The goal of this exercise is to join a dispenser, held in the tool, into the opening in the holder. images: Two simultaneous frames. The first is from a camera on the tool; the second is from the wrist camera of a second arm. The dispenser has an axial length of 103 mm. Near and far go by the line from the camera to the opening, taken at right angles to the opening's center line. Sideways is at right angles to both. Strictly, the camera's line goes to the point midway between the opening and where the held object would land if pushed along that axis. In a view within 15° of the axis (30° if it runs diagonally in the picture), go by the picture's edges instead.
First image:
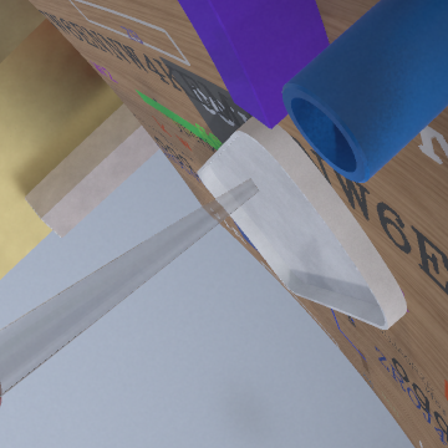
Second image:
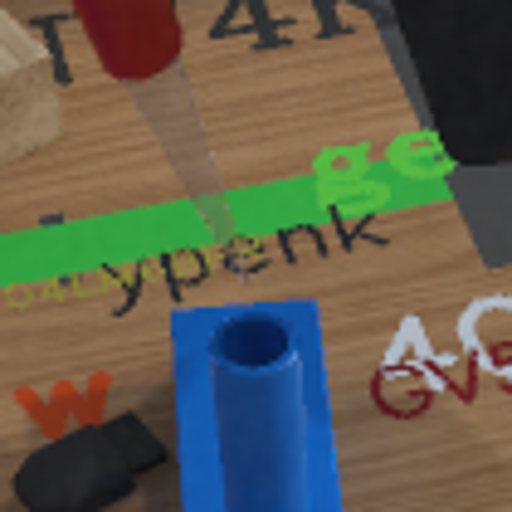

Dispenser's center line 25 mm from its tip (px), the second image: (198, 174)
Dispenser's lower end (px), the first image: (255, 184)
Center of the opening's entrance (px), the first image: (323, 135)
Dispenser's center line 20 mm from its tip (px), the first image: (131, 270)
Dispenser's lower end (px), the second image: (246, 281)
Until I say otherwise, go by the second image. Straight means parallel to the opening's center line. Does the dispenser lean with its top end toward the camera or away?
toward
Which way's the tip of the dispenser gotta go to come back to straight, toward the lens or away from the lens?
Toward
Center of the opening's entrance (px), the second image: (254, 342)
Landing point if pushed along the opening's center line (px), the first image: (319, 127)
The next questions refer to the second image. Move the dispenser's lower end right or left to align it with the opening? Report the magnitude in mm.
0 mm
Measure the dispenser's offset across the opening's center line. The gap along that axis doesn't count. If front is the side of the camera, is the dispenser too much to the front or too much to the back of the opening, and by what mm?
Too much to the back, 1 mm.
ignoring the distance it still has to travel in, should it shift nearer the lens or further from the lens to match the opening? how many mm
nearer the lens, 1 mm
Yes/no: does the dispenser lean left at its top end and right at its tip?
yes
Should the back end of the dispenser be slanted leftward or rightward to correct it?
It should be slanted rightward.
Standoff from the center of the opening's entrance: 12 mm
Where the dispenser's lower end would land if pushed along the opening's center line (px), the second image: (251, 337)
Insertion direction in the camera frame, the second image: [0.02, 0.56, 0.83]
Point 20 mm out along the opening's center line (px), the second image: (246, 246)
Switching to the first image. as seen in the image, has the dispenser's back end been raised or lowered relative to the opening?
it's been raised.
